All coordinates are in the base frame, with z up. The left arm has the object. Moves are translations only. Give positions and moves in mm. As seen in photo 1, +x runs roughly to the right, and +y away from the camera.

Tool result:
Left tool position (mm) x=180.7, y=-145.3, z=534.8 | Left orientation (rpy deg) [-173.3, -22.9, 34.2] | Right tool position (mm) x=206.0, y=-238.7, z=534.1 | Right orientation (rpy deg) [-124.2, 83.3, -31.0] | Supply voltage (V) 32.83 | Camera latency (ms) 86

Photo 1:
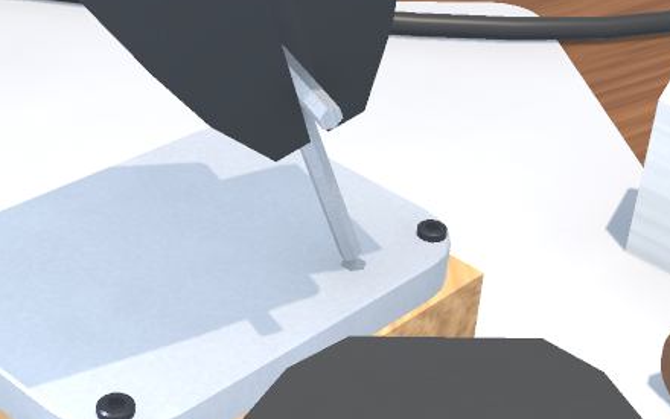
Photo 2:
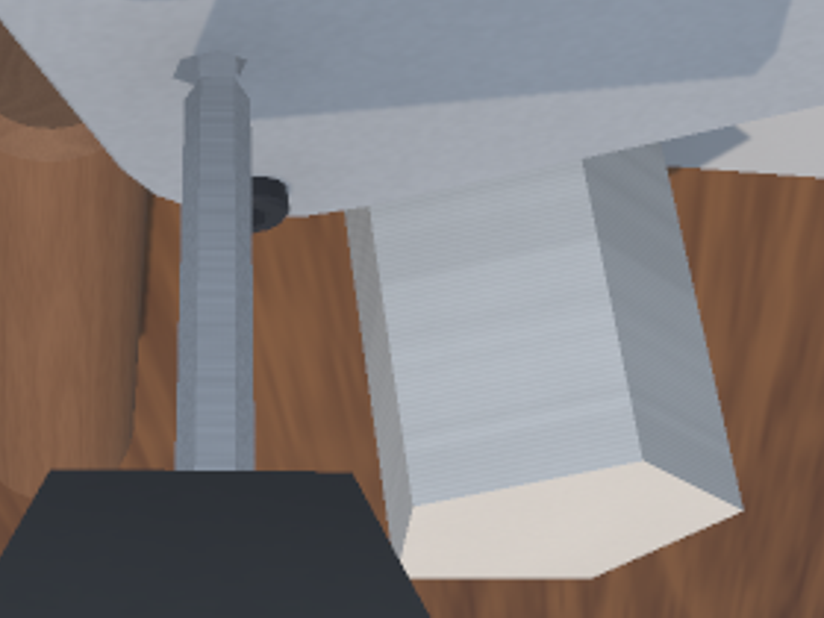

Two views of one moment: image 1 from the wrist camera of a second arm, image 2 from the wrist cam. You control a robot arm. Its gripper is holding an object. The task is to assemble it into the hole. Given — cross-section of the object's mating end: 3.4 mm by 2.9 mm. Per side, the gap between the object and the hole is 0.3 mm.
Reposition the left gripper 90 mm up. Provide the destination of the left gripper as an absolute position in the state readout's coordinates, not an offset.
x=180.7, y=-145.3, z=624.8

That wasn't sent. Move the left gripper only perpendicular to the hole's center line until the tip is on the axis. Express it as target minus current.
x=0.5, y=0.1, z=0.0
